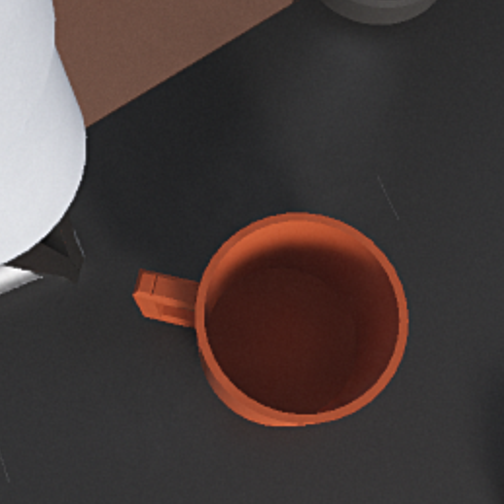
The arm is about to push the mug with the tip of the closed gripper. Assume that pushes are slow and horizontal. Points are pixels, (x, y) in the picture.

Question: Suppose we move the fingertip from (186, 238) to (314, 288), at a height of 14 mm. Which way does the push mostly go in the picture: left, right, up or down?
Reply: right

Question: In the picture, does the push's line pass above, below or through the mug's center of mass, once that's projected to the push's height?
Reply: Above it

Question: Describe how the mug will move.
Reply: It slides, and turns clockwise by about 45° (seen from above).
